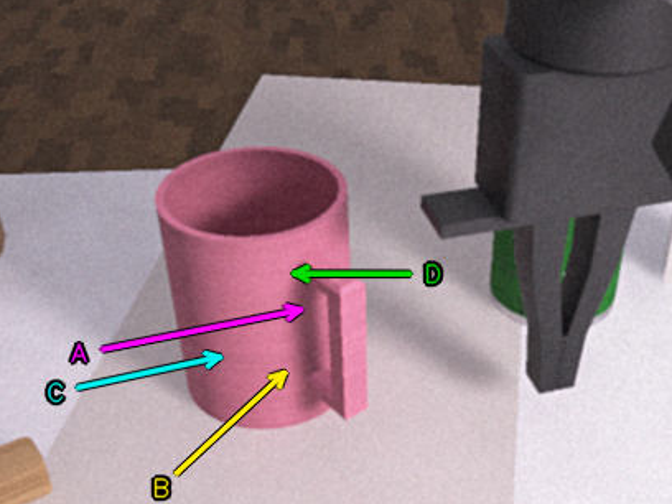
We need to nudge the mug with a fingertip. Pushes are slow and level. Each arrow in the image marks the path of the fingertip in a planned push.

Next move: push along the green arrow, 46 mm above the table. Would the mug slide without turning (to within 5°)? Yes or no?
No
